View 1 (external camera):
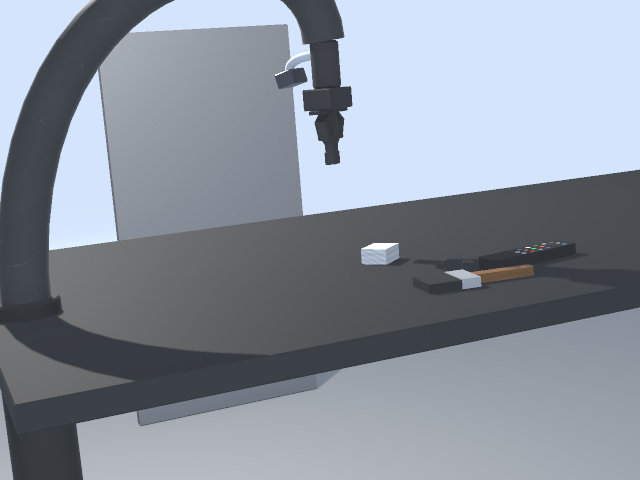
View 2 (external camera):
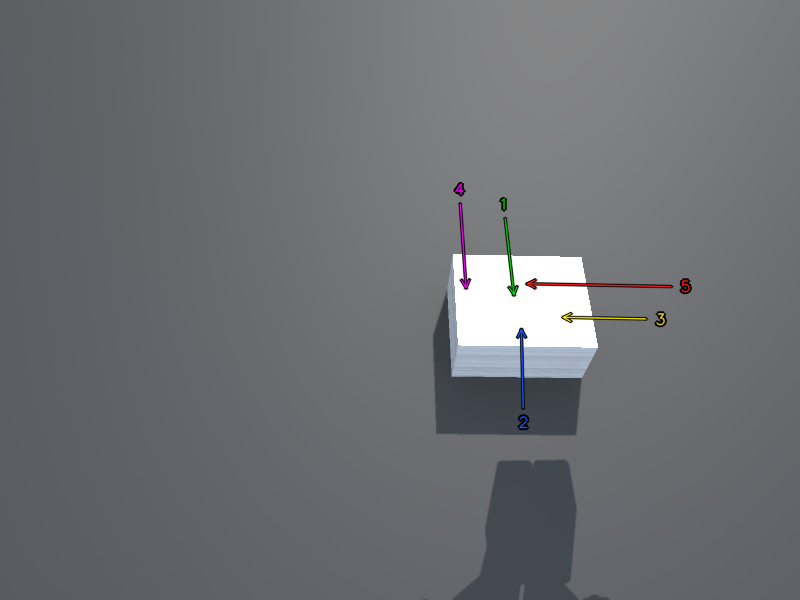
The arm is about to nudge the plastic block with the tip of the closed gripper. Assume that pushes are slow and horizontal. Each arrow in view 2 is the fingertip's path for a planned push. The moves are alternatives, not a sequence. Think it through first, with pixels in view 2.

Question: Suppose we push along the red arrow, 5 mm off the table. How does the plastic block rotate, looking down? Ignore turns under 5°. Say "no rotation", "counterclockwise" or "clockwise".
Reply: Center of mass: [517, 316]
Path: [671, 286] to [527, 283]
Looking along the push, its line passes 19 mm right of the center of mass.
Pushing on the right turns it counterclockwise.
Answer: counterclockwise

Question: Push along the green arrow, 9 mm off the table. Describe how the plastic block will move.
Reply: Center of mass: [517, 316]
Path: [505, 218] to [513, 294]
The line of the push goes through the center of mass.
That leaves almost no lever to turn it.
Answer: It slides along with almost no turn.

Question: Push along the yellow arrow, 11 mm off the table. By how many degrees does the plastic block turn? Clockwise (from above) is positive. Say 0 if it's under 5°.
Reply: Center of mass: [517, 316]
Path: [646, 318] to [563, 317]
The line of the push goes through the center of mass.
That leaves almost no lever to turn it.
Answer: 0

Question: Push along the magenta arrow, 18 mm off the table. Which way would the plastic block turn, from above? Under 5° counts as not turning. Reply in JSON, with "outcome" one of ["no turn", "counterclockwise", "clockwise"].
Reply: Center of mass: [517, 316]
Path: [460, 203] to [466, 287]
Looking along the push, its line passes 20 mm right of the center of mass.
Pushing on the right turns it counterclockwise.
Answer: {"outcome": "counterclockwise"}
